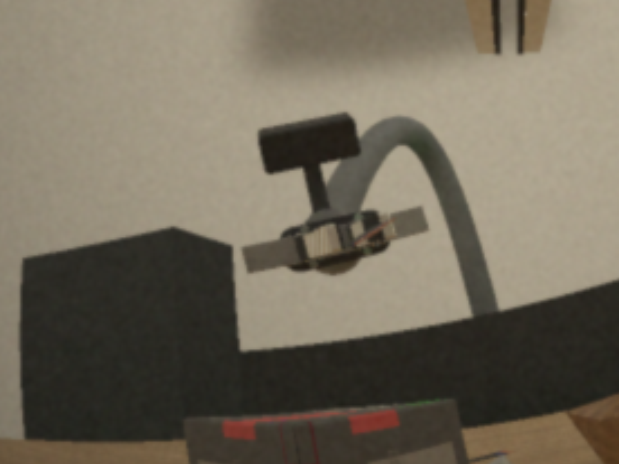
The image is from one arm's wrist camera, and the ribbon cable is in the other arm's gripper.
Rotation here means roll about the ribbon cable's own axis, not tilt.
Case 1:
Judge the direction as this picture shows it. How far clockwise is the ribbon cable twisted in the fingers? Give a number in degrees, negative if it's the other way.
-19

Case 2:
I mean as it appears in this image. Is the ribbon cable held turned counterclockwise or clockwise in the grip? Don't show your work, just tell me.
Counterclockwise

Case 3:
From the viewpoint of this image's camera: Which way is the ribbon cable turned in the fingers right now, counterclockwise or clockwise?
Counterclockwise

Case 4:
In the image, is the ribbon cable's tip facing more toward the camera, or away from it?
Toward

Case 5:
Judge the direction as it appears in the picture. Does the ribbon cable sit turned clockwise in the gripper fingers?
No
